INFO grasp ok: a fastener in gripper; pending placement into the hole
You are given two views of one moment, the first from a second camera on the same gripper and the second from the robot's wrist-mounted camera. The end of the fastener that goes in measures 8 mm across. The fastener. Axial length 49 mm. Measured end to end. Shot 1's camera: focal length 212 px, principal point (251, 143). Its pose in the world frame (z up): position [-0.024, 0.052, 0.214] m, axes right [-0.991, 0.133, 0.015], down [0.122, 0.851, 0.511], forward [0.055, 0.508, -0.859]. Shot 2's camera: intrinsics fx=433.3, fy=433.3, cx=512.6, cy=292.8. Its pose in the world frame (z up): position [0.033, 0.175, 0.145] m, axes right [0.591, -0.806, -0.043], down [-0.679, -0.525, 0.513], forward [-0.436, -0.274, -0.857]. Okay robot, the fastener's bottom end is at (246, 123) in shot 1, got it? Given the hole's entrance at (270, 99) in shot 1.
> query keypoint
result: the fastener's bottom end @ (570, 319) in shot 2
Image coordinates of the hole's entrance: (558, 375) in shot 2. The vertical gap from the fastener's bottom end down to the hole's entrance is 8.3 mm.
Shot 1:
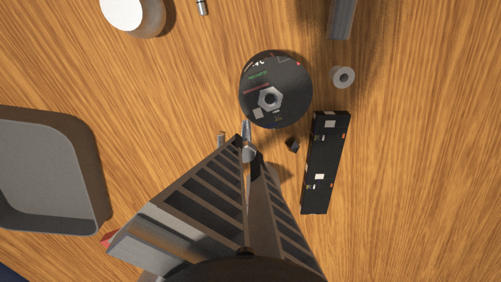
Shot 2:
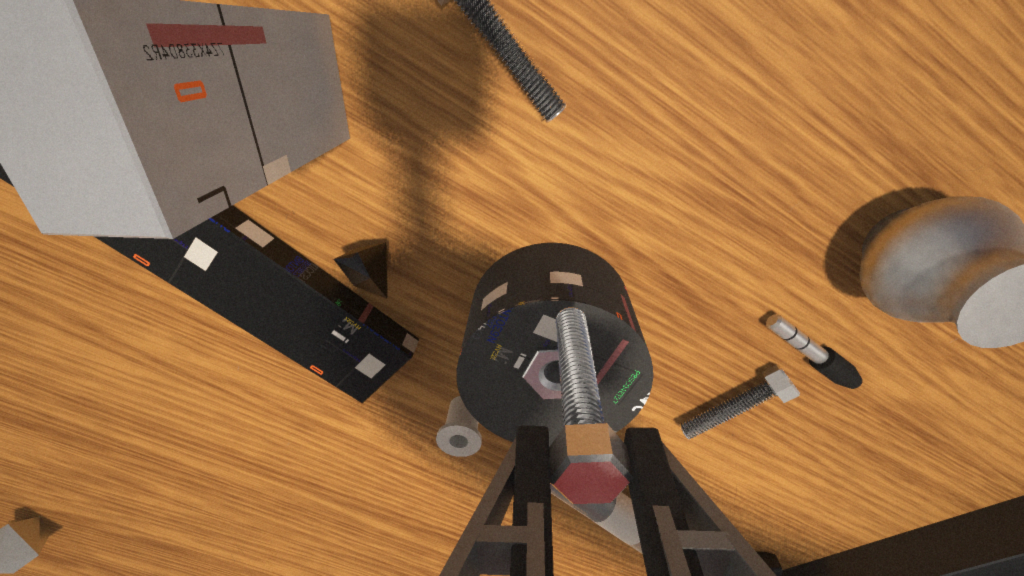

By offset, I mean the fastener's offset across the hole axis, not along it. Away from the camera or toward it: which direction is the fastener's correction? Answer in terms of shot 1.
Toward the camera.
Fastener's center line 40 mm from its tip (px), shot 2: (586, 442)
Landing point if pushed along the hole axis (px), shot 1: (246, 119)
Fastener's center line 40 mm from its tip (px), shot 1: (246, 148)
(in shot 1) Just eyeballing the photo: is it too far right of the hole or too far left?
It's too far left.
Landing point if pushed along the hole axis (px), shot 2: (568, 302)
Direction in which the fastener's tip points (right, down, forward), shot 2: [0.04, -0.51, 0.86]
